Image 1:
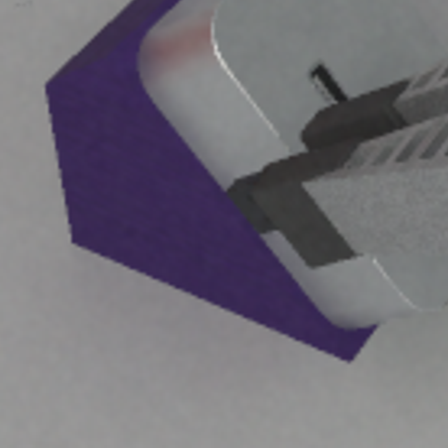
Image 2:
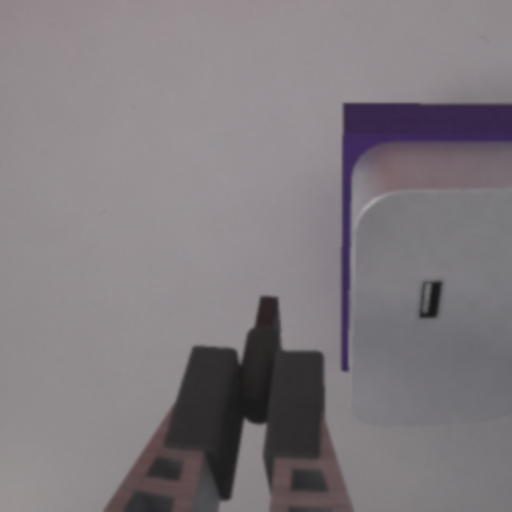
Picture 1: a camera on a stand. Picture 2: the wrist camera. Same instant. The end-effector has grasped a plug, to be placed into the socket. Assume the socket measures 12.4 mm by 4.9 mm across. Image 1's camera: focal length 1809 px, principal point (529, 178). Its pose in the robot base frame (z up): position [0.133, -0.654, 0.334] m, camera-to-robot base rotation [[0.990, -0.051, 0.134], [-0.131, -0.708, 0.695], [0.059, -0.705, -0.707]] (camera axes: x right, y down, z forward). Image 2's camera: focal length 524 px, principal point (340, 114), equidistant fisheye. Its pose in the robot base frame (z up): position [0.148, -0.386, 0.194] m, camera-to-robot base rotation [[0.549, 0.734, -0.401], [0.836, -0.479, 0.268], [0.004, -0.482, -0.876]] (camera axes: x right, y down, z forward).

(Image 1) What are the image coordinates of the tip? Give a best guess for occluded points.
(247, 207)
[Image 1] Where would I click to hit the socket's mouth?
(331, 90)
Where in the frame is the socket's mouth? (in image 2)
(430, 300)
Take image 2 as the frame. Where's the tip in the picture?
(271, 313)
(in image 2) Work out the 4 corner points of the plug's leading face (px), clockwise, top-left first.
(260, 295), (278, 295), (281, 330), (264, 330)
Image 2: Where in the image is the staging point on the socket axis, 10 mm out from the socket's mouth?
(436, 326)
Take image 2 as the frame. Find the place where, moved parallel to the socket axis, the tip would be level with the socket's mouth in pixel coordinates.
(272, 305)
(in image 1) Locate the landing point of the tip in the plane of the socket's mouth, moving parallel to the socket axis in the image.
(238, 210)
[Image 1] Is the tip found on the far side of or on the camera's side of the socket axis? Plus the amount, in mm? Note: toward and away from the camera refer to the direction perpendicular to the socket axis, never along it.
36 mm to the camera's side
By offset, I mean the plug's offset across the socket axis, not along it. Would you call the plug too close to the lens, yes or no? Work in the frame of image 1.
Yes
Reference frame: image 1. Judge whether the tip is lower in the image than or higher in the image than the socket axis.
Lower
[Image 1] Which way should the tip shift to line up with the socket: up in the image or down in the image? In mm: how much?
18 mm up
